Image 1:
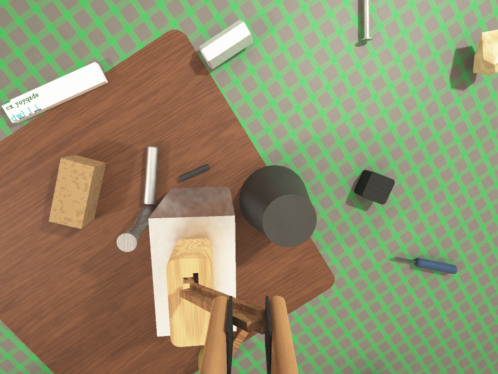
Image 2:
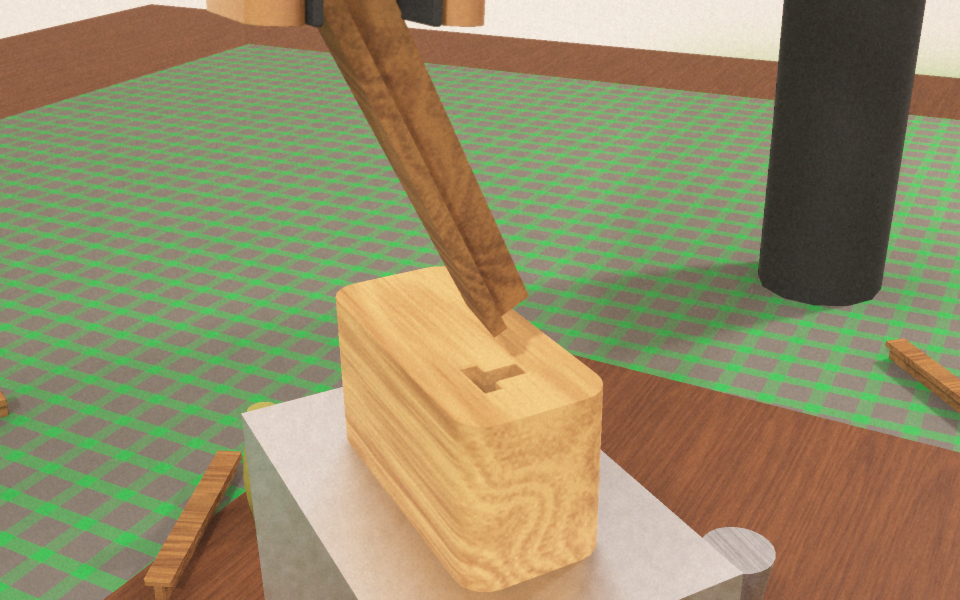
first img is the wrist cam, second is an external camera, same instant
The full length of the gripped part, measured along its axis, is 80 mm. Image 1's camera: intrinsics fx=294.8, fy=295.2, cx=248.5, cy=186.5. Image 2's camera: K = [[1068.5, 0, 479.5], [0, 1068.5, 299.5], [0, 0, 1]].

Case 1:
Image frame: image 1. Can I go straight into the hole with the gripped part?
No. Swing the gripped part's back end 23° left and 24° farther from the camera, pivoting on its tip. Shift the gripped part 1.2 mm right. Then slide it straight in.

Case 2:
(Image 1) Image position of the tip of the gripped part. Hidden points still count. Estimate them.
(186, 291)

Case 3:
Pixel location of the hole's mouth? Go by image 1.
(190, 280)

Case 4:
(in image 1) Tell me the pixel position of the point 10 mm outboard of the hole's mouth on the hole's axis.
(189, 288)

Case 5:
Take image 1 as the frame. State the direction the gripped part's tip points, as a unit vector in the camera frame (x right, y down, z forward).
[-0.54, 0.12, 0.83]

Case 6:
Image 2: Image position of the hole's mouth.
(497, 372)

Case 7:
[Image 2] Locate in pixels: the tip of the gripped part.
(502, 307)

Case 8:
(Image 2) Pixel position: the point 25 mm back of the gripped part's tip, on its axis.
(461, 223)

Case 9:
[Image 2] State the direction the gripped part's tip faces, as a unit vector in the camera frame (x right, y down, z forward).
[0.29, 0.55, 0.78]

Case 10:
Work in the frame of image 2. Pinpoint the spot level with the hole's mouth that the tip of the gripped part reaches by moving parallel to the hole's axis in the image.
(503, 371)

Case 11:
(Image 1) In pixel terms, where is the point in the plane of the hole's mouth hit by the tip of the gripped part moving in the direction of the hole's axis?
(188, 280)

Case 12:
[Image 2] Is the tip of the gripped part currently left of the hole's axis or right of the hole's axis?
right

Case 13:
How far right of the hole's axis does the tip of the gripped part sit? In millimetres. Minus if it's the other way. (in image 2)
1.1

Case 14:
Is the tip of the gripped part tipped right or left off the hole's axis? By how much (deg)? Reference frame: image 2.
16° right
